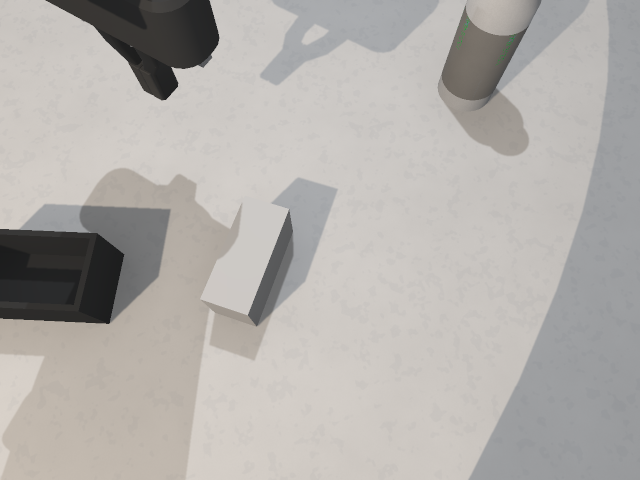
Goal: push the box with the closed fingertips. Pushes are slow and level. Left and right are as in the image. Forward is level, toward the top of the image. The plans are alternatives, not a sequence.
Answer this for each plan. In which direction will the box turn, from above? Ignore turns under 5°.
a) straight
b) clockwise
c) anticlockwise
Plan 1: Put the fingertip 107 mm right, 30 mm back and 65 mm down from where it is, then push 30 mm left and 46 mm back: a
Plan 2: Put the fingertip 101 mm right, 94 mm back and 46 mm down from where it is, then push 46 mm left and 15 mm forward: c
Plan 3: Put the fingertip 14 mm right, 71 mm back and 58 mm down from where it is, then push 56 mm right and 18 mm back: b
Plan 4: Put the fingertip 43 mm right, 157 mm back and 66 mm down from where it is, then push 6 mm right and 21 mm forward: a
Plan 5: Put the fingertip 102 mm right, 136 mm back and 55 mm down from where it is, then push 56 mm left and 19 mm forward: b
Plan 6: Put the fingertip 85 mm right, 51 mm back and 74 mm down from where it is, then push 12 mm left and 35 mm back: b
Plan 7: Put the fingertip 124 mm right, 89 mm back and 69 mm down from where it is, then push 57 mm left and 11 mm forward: c
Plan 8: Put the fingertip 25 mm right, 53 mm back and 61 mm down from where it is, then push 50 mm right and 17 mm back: b
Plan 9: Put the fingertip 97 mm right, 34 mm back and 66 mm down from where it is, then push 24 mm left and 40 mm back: a
